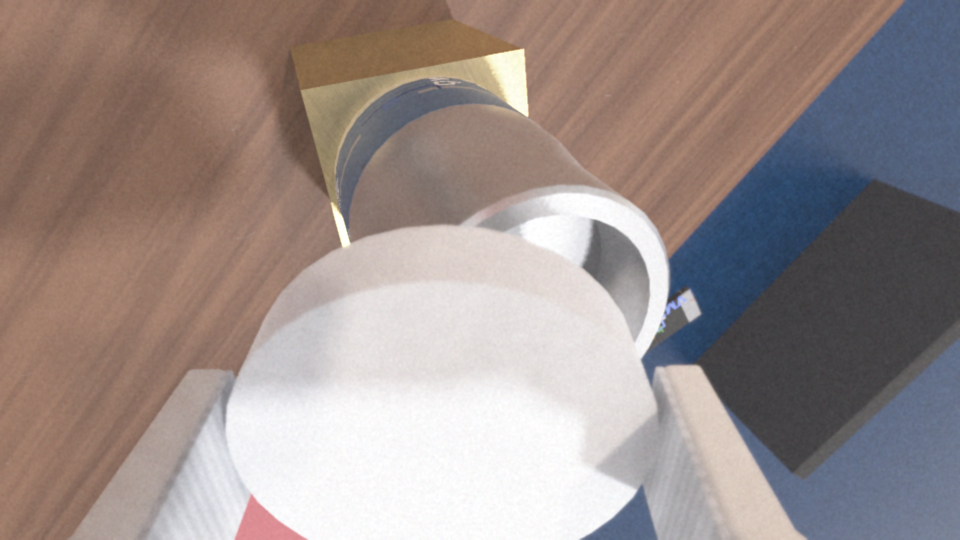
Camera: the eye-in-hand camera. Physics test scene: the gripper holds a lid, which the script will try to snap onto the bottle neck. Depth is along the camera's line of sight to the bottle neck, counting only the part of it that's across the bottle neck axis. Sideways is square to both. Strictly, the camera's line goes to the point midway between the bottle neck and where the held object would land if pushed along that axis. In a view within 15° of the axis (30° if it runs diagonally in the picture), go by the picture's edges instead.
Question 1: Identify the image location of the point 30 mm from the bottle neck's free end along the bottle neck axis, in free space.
x=634, y=454
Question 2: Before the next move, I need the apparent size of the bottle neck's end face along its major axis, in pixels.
286 px
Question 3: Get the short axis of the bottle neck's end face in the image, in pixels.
213 px
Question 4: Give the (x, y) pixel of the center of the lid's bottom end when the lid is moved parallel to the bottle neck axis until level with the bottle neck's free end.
x=434, y=354
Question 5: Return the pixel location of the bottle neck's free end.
x=543, y=327
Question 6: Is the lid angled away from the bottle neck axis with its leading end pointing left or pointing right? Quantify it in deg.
right, 17°
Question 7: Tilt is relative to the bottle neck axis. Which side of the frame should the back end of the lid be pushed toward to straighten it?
Right
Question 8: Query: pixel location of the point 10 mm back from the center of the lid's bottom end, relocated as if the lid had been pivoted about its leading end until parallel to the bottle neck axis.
x=466, y=433
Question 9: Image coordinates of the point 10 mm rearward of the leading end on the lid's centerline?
x=446, y=439
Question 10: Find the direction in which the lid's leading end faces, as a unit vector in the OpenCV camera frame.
[-0.02, -0.55, 0.83]
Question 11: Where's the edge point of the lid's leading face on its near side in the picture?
x=355, y=240
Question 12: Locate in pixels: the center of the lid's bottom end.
x=447, y=387
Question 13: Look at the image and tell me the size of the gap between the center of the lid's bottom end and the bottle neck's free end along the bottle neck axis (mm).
8.6 mm
